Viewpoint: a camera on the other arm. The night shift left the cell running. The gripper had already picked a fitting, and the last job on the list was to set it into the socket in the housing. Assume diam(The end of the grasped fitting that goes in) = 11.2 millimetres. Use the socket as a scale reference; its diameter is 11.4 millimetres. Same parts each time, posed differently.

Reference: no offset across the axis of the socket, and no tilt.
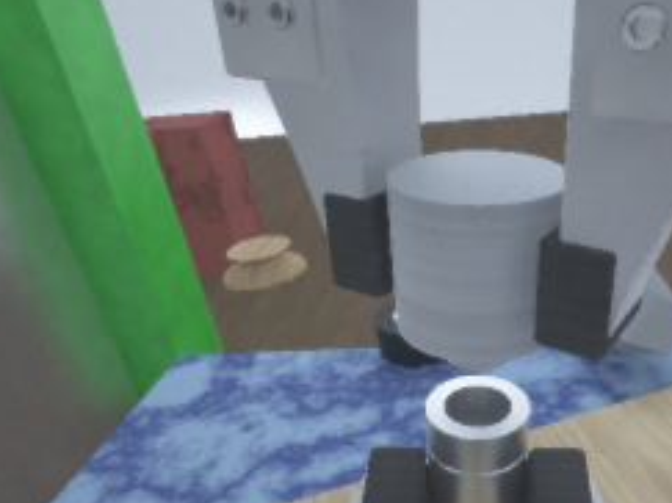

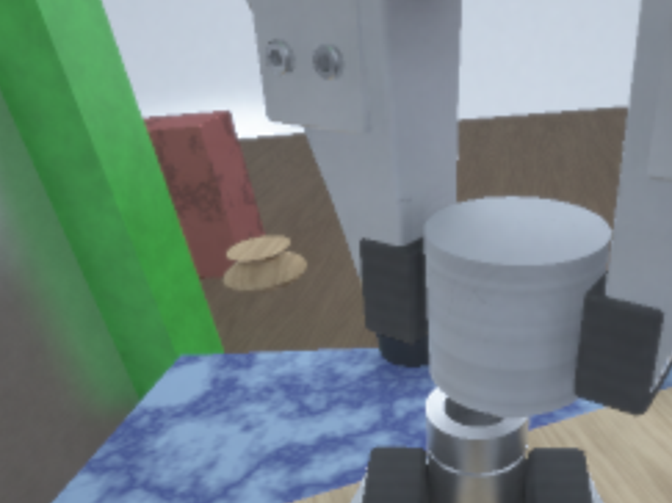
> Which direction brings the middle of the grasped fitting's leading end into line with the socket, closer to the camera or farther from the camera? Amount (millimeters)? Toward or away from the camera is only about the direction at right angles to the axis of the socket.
4.1 mm farther
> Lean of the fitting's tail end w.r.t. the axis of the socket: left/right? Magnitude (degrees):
0°
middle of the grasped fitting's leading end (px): (510, 397)
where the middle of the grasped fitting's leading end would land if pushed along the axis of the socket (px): (509, 421)

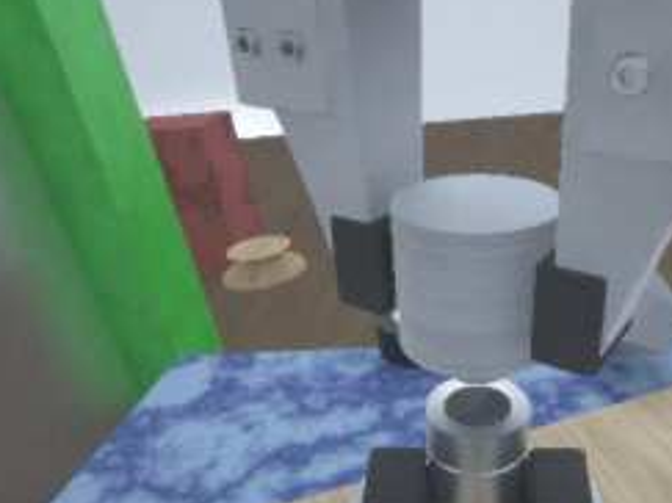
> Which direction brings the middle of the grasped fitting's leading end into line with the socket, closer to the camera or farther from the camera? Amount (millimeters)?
2.7 mm closer
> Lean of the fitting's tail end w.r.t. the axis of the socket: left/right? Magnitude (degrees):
0°
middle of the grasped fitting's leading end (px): (477, 365)
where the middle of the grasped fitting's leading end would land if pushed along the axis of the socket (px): (477, 395)

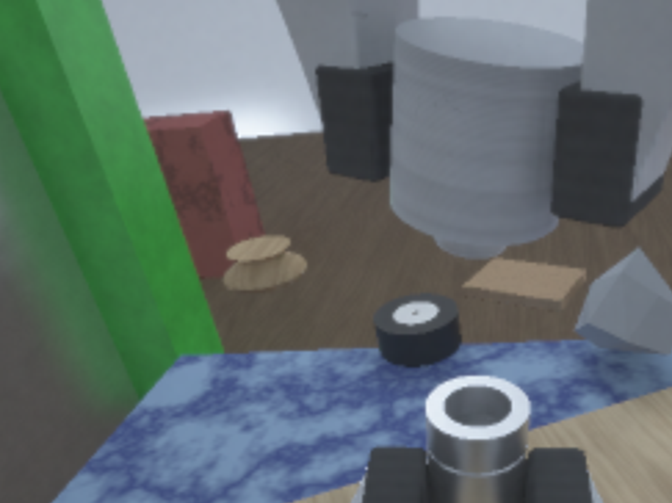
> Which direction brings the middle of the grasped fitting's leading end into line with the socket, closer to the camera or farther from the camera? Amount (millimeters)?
5.2 mm closer
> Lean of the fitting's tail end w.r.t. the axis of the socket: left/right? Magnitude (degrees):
6° right
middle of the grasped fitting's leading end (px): (470, 240)
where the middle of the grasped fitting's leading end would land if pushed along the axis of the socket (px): (470, 386)
